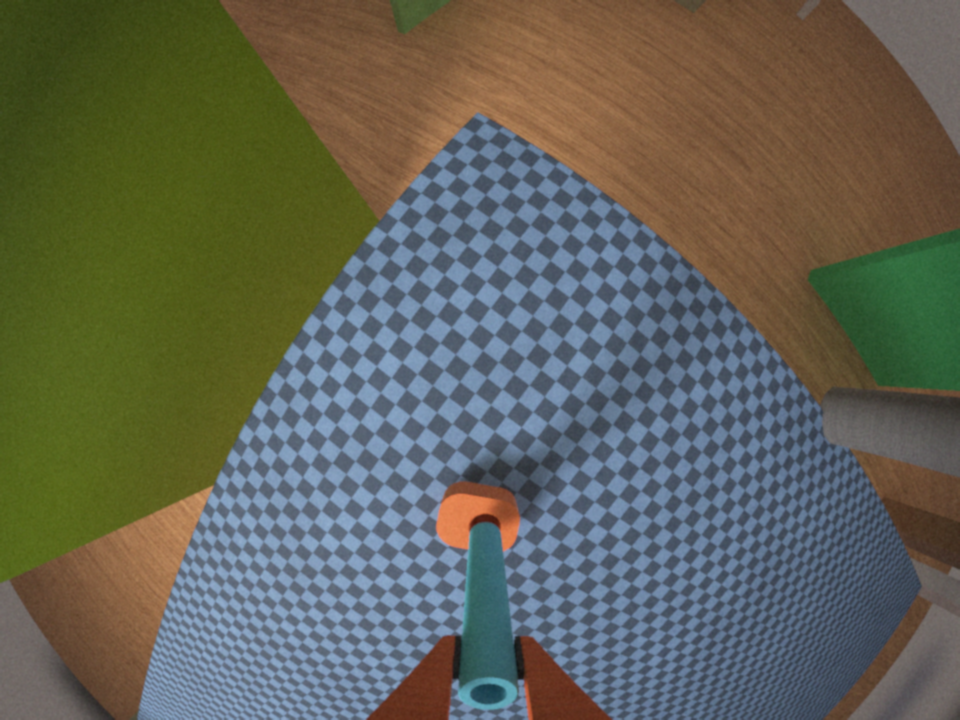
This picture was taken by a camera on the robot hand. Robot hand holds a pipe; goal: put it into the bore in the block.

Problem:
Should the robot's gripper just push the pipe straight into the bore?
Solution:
Yes. It's lined up and straight, so guide it straight in.
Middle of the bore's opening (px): [485, 528]
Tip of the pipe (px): [485, 536]
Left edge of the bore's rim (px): [469, 528]
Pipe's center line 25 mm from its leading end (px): [485, 559]
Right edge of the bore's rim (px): [501, 527]
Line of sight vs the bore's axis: 25.3°
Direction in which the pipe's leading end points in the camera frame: [0.00, 0.00, 1.00]
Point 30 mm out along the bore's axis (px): [486, 554]
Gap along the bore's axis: 10 mm
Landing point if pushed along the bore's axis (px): [485, 528]
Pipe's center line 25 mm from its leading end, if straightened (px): [485, 559]
